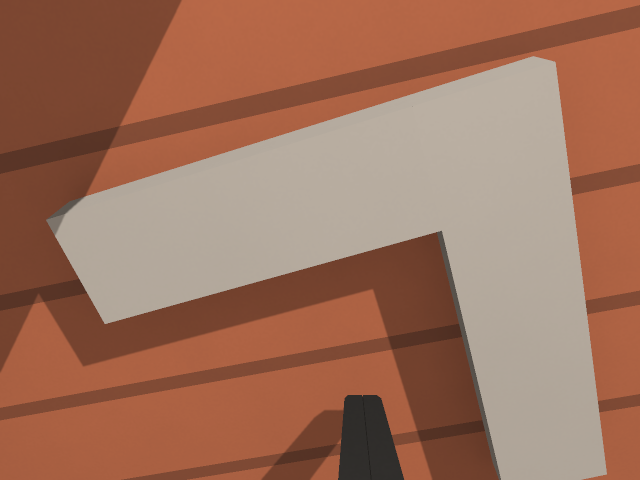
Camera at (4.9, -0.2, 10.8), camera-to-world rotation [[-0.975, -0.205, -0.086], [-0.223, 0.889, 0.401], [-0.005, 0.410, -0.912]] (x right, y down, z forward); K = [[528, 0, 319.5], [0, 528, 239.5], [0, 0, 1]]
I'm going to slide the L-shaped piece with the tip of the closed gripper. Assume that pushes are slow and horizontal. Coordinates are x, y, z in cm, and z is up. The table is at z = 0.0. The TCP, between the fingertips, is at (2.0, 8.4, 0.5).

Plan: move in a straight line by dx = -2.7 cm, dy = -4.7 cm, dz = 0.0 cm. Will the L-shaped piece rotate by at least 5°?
Yes.

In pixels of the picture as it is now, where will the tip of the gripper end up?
(536, 255)
